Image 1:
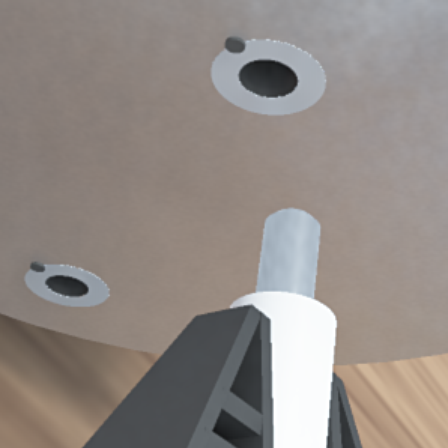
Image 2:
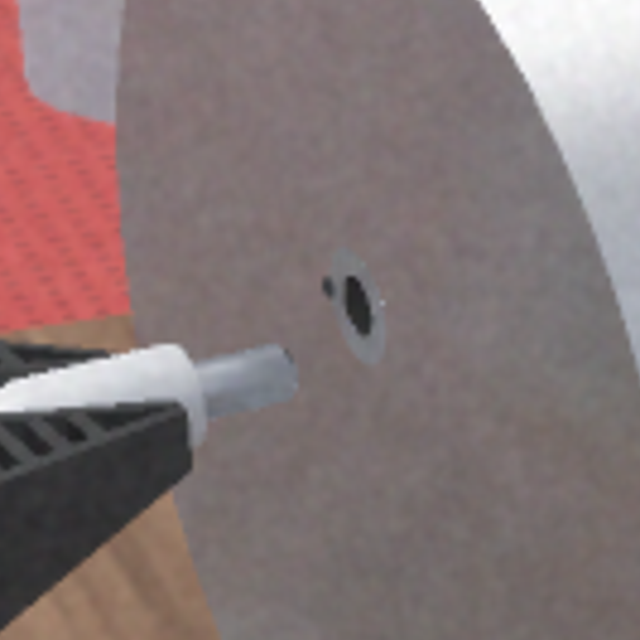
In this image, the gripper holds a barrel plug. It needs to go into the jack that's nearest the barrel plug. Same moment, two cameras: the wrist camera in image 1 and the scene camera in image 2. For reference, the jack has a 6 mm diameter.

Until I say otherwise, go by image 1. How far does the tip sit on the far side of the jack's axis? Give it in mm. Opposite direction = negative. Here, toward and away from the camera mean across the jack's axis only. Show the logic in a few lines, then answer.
Image 1: tip at x=293, y=219, jack at x=268, y=78
Image 2: tip at x=288, y=370, jack at x=357, y=306
Let g be the gap along the axis, d the offset away from image 1's camera, and s the offset to the right in image 1
s ≈ 4.3 mm
In image 1 it looks 13.3 mm out along the axis: 0.77 g + 0.64 d - 0.02 s = 13.3
In image 2 it looks 7.8 mm out along the axis: 0.92 g - 0.19 d - 0.34 s = 7.8
Solving: g = 11.5 mm, d = 7.1 mm
Final answer: 7.1
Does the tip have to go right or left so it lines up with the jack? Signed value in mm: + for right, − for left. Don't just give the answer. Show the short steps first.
Tip at x=293, y=219, jack at x=268, y=78
Gap along the axis ≈ 11.5 mm
Pushed straight in, it lands at x=304, y=127
Its miss has a component of 41.7 px right
Scale that way ≈ 9.79 px/mm
Offset = 41.7 / 9.79 = 4.3 mm
Final answer: -4.3
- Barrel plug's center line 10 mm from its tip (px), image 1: x=283, y=308
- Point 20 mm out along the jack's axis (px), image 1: x=243, y=250
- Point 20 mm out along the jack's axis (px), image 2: x=167, y=351
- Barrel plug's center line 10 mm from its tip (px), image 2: x=192, y=393
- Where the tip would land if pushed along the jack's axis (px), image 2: x=398, y=343
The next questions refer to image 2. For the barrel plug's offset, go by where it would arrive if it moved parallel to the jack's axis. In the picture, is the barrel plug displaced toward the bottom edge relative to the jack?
Yes
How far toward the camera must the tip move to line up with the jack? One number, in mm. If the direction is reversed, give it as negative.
-7.1
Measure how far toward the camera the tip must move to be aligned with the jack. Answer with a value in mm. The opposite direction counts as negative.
-7.1
